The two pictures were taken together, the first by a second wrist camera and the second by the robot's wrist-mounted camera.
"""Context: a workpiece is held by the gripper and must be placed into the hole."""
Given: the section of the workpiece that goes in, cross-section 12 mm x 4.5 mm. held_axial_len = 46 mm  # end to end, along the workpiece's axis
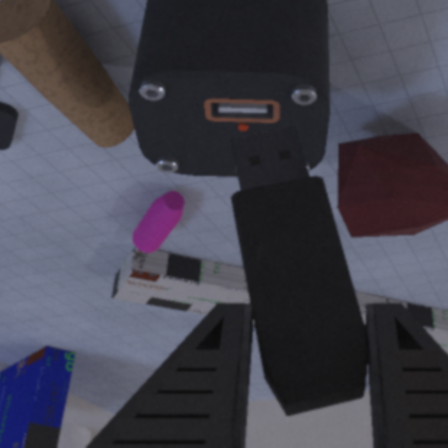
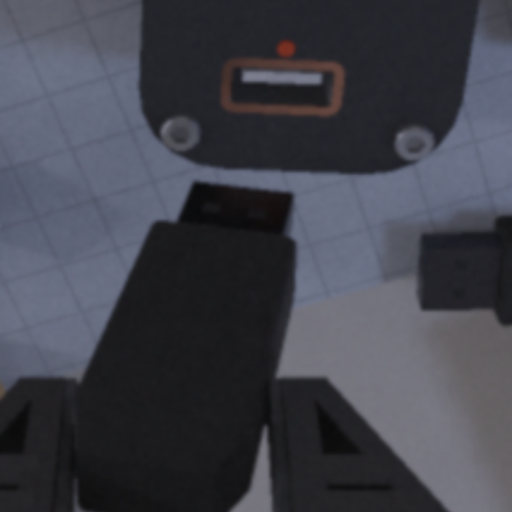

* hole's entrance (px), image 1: (242, 110)
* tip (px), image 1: (264, 138)
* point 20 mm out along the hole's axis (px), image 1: (236, 197)
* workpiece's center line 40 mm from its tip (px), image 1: (315, 356)
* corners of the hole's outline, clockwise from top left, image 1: (210, 102), (273, 104), (273, 119), (211, 117)
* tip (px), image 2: (242, 202)
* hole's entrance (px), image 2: (282, 87)
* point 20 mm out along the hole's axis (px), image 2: (297, 170)
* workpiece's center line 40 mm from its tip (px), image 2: (162, 439)
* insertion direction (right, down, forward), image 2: [0.00, -0.42, 0.91]
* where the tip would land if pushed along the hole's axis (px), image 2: (237, 147)
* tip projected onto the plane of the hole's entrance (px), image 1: (266, 83)

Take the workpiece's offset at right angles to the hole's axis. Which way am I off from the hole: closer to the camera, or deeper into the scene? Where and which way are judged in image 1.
Closer to the camera.

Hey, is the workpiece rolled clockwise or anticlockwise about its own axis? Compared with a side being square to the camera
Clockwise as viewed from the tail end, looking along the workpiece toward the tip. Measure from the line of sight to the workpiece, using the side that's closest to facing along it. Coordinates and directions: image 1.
clockwise

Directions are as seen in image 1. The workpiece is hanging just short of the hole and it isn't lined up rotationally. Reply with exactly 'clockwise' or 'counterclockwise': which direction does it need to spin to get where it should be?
clockwise

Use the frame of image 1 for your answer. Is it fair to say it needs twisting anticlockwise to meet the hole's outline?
No

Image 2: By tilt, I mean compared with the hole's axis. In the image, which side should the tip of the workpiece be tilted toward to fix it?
Left

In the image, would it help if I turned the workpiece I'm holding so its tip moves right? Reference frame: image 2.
No
